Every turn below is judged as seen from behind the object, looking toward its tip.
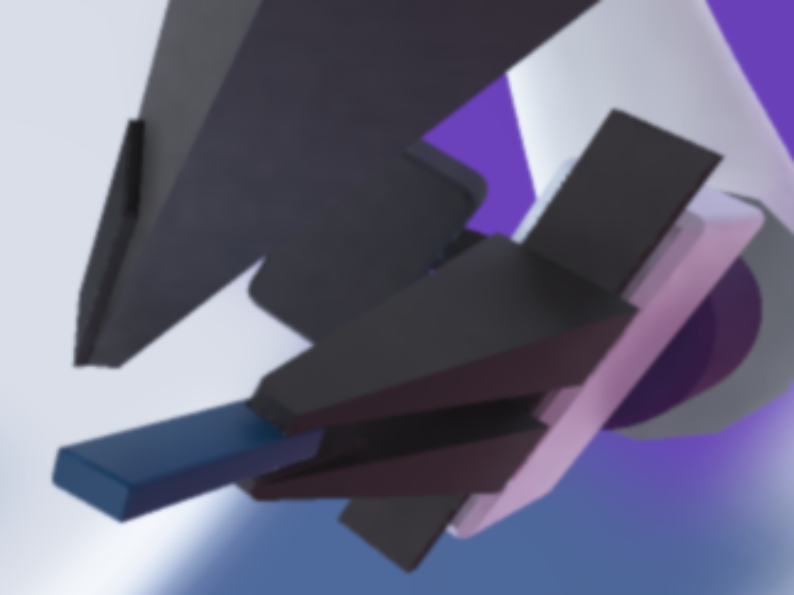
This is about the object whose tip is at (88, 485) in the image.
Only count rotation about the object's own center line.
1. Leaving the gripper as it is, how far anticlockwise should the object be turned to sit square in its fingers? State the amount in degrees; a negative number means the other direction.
12.5
